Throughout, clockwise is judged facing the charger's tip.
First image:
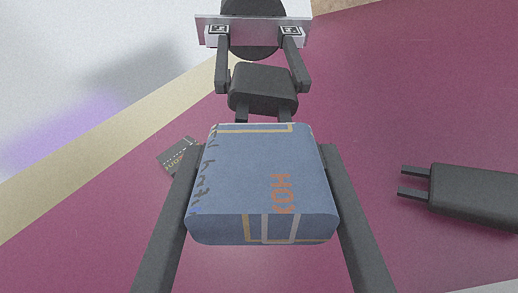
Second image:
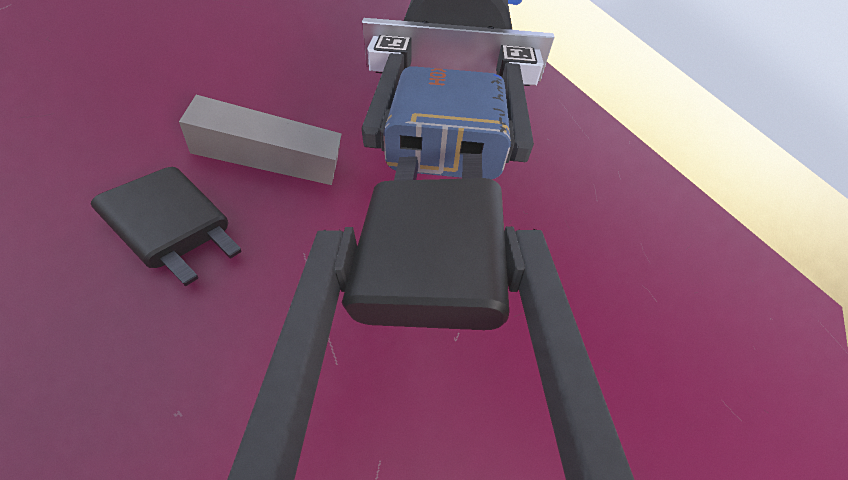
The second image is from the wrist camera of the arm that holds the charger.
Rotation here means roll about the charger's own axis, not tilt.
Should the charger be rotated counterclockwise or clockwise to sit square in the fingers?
counterclockwise
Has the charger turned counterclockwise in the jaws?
no
